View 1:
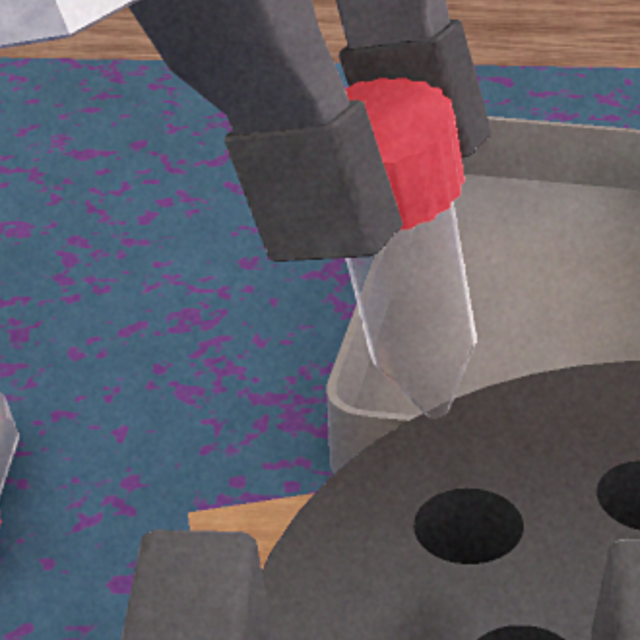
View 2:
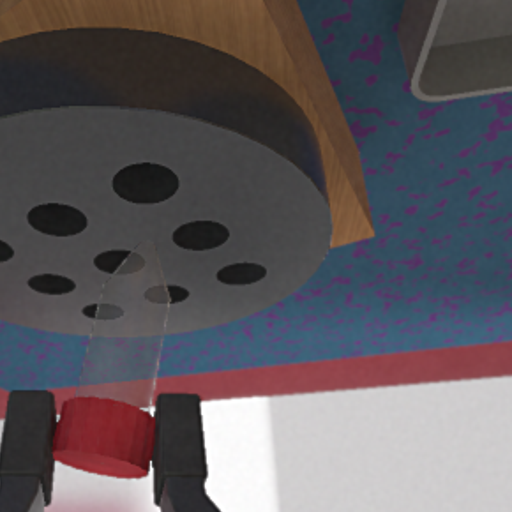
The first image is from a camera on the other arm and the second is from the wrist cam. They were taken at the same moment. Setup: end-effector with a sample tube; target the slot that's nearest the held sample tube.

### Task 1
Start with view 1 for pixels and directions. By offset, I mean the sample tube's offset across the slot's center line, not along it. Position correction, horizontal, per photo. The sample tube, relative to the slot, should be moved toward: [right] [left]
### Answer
Right
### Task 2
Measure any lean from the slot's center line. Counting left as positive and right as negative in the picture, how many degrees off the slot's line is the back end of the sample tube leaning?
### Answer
9°
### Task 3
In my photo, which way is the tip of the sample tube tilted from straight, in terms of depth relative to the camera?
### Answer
Away from the camera
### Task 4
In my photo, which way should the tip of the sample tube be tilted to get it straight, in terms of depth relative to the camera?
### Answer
Toward the camera
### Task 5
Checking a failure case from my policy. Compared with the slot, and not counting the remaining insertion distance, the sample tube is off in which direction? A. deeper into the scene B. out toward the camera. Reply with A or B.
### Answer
A
